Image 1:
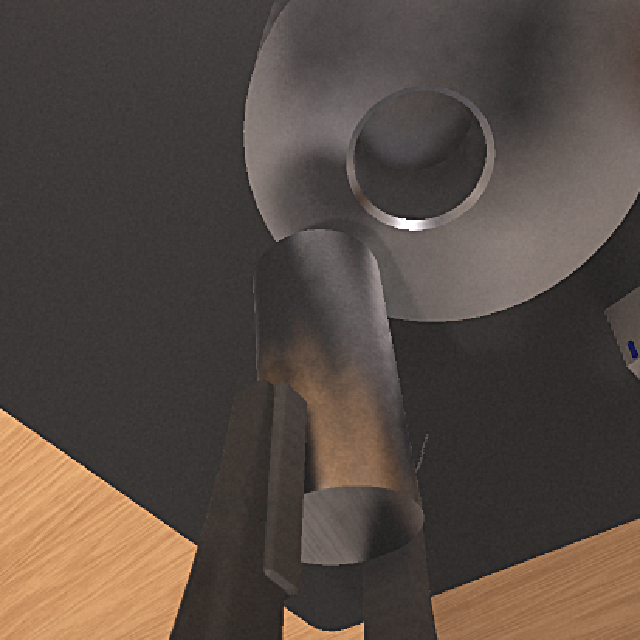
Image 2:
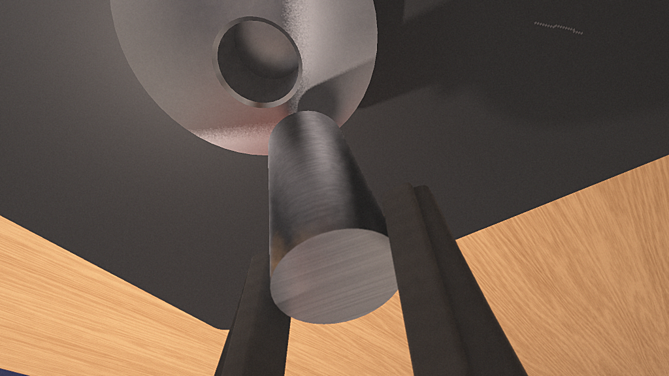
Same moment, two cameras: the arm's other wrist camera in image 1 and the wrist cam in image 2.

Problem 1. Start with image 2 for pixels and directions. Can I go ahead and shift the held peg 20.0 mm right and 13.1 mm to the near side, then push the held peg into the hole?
No. That move goes the wrong way. Tilt the held peg's rear end 7° left and 9° to the far side, pivoting on its tip. Move the held peg 20.0 mm left and 13.1 mm to the near side. Then slide it straight in.
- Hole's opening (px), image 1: [420, 162]
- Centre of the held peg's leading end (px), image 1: [316, 280]
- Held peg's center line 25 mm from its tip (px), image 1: [328, 386]
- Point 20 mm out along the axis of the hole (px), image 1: [427, 217]
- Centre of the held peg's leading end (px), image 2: [306, 147]
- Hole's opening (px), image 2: [257, 66]
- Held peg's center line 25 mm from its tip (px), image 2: [318, 194]
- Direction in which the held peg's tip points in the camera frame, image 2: [-0.18, -0.54, 0.82]
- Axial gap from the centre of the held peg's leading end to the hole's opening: 15.0 mm
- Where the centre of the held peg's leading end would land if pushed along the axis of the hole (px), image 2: [309, 124]
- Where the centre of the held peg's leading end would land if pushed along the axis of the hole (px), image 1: [319, 238]
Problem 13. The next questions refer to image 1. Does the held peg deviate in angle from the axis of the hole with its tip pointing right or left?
Left
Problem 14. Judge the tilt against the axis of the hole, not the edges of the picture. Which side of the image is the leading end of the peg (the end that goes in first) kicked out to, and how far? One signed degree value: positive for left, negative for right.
6°
